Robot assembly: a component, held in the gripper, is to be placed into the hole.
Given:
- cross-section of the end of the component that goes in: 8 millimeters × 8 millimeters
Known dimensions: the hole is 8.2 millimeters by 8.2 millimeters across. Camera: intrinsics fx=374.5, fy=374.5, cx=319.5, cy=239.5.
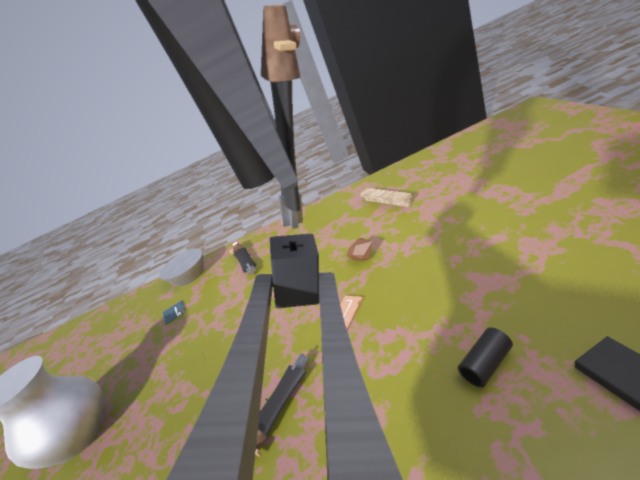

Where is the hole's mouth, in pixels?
(293, 245)
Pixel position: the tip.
(292, 223)
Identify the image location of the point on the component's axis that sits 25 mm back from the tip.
(287, 162)
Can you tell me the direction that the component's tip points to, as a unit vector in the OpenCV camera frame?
[0.03, 0.82, 0.57]
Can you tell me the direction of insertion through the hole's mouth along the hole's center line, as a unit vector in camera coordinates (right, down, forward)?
[0.02, 0.87, 0.49]
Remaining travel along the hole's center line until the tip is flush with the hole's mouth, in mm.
11.1 mm
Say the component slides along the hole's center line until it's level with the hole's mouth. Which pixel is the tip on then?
(293, 248)
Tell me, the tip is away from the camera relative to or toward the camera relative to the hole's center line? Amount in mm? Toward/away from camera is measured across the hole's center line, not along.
1.9 mm toward
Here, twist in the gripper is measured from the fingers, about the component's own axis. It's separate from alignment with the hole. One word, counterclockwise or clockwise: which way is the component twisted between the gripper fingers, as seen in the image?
counterclockwise
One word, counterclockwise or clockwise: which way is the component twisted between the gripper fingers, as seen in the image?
counterclockwise
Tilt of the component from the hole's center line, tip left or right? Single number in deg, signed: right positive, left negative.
1.2
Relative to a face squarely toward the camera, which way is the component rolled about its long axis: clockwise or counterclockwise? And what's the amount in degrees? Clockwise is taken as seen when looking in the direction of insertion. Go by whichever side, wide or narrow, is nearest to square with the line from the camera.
16.0° counterclockwise
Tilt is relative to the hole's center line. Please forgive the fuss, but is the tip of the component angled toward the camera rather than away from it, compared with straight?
No
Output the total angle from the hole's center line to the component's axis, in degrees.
5.6
